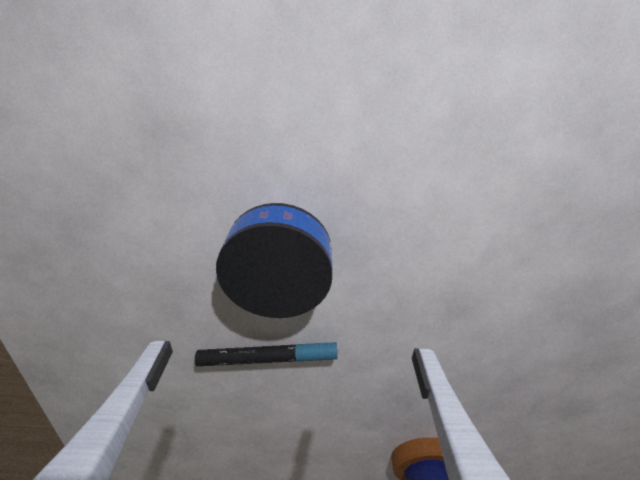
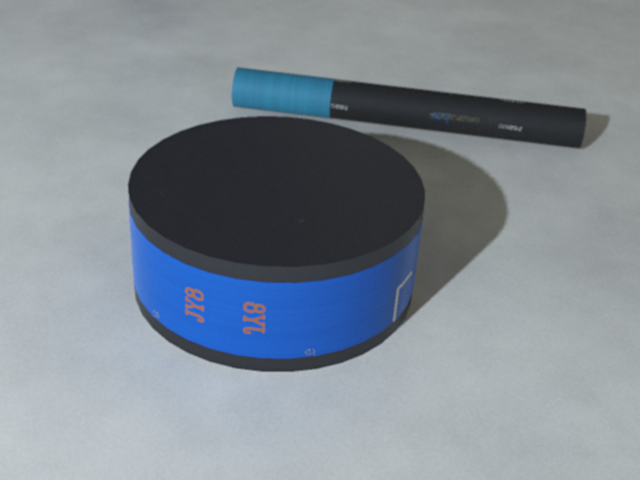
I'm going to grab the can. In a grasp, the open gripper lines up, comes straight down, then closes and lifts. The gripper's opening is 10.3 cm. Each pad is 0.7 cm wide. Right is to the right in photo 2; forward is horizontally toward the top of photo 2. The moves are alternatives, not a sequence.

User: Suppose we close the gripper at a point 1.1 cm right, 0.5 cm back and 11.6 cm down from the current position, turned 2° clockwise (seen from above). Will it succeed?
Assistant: No

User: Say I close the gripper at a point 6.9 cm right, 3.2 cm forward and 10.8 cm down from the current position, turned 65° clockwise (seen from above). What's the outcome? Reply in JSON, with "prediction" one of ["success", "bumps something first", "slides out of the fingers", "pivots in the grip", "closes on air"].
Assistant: {"prediction": "slides out of the fingers"}

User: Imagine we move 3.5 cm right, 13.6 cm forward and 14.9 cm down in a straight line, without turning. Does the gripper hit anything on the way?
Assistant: Yes

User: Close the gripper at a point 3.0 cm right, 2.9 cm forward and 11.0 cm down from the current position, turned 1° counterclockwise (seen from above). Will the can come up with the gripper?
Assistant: Yes.

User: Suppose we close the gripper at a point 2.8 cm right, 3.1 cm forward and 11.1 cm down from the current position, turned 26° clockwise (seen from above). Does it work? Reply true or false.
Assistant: true

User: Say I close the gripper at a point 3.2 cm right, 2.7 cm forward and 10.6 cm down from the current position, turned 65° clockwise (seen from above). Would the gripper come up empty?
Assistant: No.

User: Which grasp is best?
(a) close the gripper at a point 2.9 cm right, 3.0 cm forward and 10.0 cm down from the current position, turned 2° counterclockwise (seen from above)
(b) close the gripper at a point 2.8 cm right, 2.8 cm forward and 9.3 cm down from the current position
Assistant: (a)

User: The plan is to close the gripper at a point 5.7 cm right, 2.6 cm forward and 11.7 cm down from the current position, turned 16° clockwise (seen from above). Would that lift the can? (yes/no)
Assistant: no
